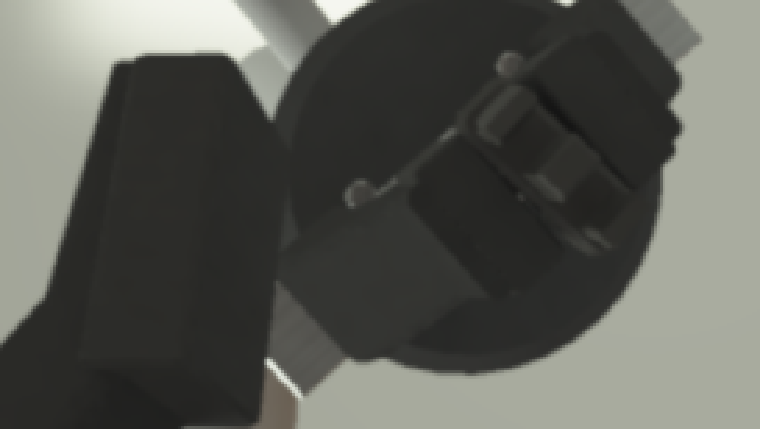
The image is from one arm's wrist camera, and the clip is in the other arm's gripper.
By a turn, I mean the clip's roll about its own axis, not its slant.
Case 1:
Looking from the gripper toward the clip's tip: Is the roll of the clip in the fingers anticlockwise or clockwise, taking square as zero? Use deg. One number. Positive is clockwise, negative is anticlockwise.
+5
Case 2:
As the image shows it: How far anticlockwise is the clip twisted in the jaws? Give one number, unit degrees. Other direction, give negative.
+5
